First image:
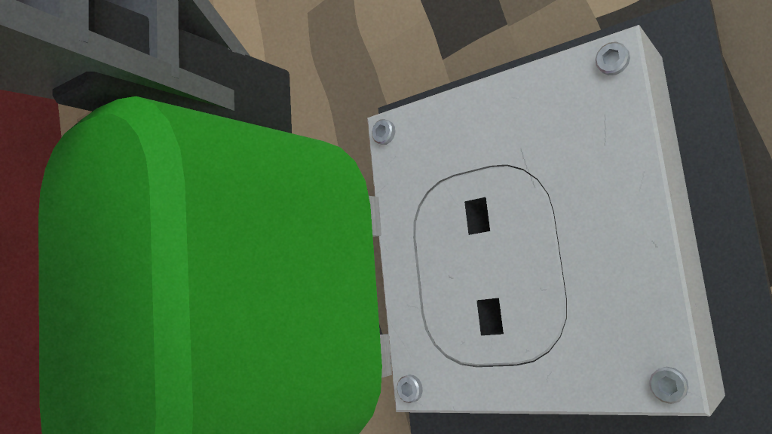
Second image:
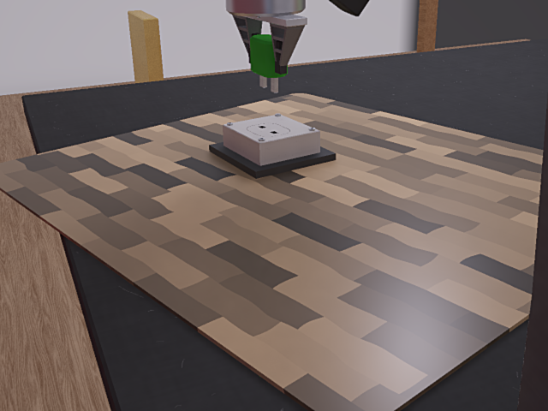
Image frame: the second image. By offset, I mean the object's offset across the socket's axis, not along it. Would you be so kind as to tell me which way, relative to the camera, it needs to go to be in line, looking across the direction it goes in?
Away from the camera
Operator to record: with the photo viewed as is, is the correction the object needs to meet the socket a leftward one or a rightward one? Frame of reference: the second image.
Leftward
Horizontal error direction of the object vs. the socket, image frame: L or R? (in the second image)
R
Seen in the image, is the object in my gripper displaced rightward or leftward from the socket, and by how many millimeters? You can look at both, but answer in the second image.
Rightward, 1.9 mm
